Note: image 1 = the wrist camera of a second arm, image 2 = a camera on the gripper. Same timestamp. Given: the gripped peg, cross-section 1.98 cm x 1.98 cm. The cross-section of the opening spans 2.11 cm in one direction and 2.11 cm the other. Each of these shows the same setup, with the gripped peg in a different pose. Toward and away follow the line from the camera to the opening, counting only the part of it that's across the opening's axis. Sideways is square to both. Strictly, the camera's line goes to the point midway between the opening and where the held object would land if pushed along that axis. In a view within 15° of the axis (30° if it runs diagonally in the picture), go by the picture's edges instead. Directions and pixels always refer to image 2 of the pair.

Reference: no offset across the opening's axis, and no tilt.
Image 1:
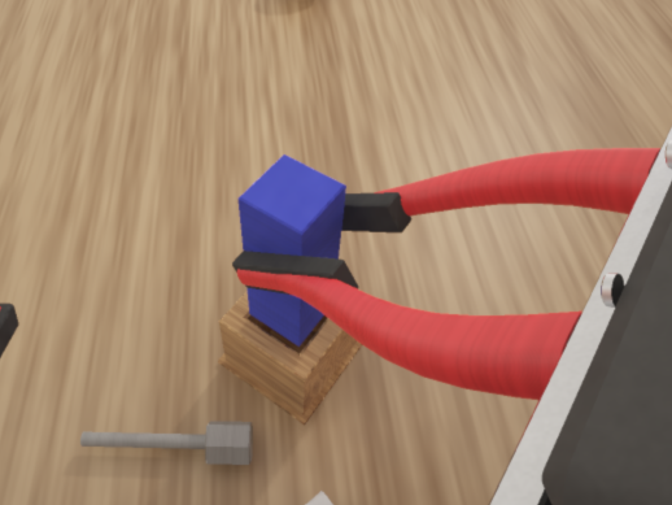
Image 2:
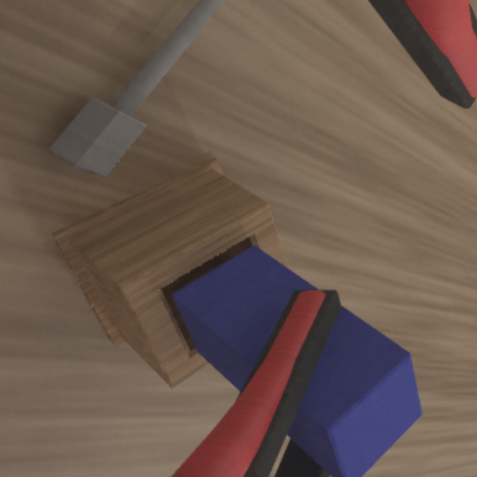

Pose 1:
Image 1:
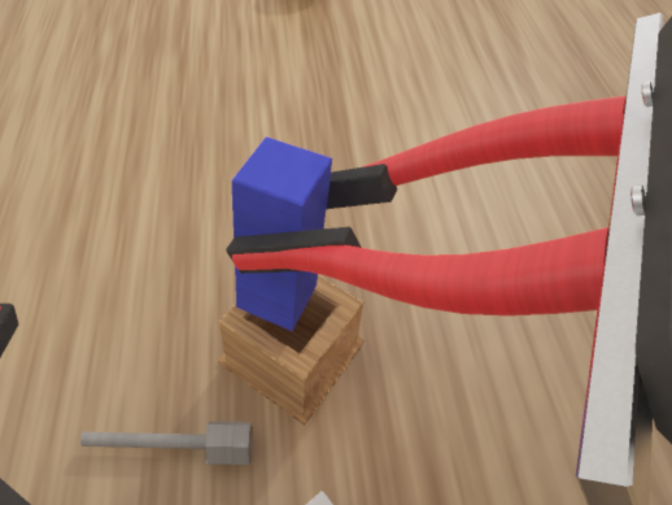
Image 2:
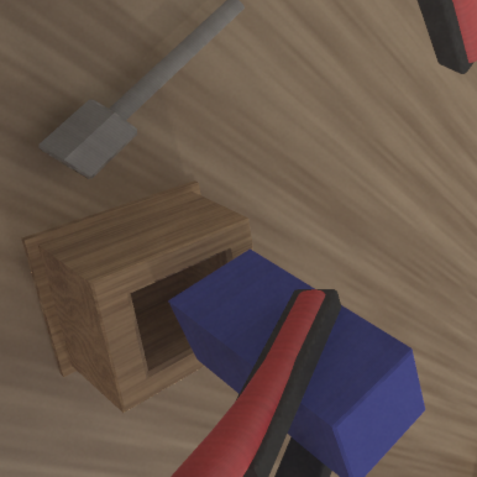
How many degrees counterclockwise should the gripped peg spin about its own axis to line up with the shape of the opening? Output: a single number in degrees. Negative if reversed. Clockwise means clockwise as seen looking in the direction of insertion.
-11

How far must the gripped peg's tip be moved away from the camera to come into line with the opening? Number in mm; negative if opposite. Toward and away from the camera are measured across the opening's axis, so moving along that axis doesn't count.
-3.1

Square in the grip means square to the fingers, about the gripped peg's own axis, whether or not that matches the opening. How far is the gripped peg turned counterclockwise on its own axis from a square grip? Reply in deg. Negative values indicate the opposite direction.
0

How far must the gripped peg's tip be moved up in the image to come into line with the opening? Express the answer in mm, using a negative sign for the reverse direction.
-5.0

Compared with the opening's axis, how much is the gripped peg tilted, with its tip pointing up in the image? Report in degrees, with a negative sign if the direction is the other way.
2

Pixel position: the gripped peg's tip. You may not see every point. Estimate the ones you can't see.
(222, 302)

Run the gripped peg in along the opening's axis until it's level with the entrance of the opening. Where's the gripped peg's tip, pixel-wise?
(215, 297)

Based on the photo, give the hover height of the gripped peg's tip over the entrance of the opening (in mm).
3.3 mm
